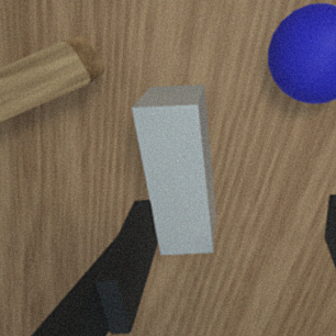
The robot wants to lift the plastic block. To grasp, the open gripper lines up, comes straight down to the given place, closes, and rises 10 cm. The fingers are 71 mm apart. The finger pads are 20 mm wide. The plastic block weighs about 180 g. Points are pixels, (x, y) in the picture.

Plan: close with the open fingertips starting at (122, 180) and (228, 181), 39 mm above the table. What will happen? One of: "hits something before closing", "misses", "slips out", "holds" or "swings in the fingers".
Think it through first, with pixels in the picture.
Way in: clear.
The fingers overlap it by 4 mm from their tips.
Width at the pads: 39 mm
Once gripped, the pads press on it head-on.
Weight: about 180 g
Center of mass: (182, 171), 3 mm horizontally from the middle of where it's gripped
The pads can hold that.
Answer: holds
